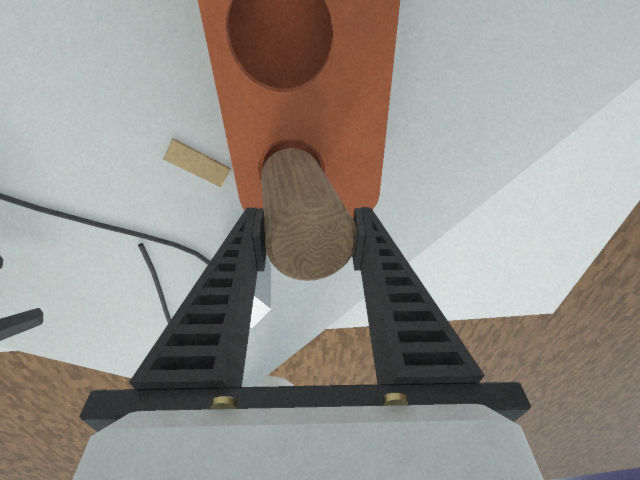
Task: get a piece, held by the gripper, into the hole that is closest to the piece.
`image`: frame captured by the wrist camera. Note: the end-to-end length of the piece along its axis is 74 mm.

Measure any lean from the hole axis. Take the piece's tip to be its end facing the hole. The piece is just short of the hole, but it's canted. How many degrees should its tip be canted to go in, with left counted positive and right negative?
-7°
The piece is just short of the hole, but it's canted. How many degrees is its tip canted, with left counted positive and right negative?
+7°
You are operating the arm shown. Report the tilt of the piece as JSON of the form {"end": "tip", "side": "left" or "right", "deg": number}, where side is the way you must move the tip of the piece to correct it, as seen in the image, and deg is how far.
{"end": "tip", "side": "right", "deg": 7}
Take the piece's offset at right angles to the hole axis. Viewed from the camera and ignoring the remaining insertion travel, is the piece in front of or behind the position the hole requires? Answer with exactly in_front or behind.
behind
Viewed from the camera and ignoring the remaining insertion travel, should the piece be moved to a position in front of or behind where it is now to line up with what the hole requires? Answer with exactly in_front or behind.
in_front
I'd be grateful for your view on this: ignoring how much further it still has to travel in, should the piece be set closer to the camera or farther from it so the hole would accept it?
closer
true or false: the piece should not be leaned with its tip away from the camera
true
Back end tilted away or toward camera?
toward
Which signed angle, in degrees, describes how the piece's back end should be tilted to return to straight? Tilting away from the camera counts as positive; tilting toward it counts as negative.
+12°
